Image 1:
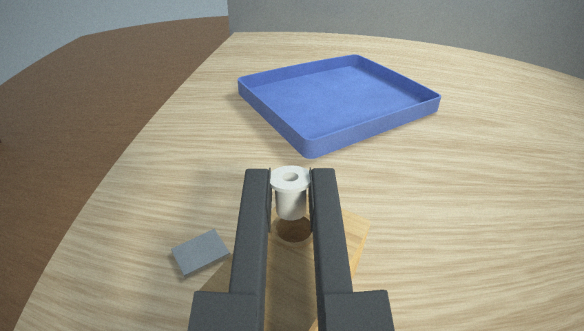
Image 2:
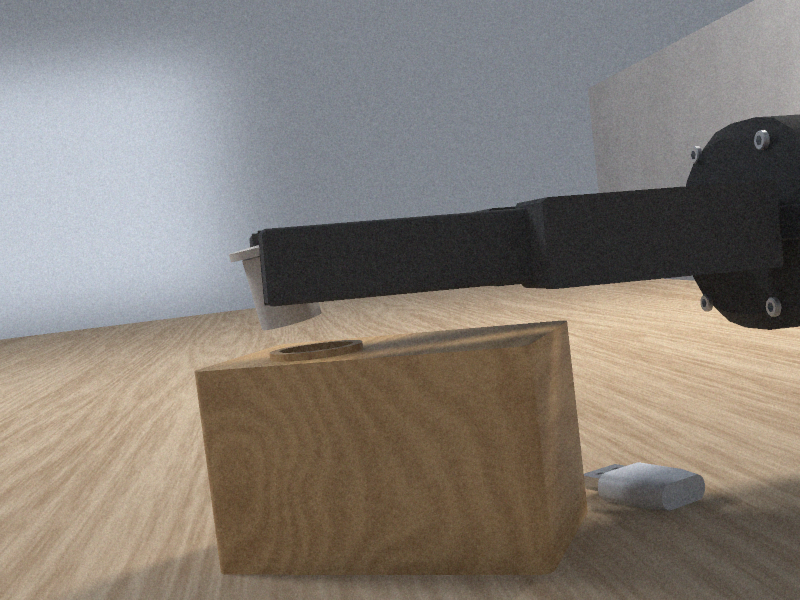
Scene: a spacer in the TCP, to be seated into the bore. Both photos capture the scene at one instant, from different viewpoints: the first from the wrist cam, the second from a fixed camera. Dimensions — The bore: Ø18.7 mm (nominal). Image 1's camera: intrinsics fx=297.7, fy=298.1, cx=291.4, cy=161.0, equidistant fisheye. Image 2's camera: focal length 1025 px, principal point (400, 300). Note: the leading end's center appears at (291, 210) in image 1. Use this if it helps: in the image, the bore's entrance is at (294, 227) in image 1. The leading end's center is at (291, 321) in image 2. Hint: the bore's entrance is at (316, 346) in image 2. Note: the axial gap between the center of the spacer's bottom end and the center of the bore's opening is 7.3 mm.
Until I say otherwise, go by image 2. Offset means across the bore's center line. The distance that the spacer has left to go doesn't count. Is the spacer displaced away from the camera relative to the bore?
No
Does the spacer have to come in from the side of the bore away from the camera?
No
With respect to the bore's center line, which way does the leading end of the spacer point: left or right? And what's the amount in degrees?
Right, 9°
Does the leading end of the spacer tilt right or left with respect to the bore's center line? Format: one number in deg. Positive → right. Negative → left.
9
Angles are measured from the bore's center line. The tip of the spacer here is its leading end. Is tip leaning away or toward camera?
away
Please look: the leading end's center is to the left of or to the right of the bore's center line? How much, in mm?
Left, 5.2 mm
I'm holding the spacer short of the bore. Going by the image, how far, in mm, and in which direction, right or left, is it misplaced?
5.2 mm, left
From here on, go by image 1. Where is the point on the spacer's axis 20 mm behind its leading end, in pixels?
(290, 177)
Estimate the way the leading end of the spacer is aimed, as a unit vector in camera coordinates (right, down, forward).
[0.03, 0.87, 0.49]
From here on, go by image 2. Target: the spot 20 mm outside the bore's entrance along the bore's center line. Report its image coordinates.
(306, 268)
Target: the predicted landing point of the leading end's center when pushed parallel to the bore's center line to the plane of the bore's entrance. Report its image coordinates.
(295, 350)
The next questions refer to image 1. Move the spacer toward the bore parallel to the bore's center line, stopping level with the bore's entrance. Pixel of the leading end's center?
(291, 219)
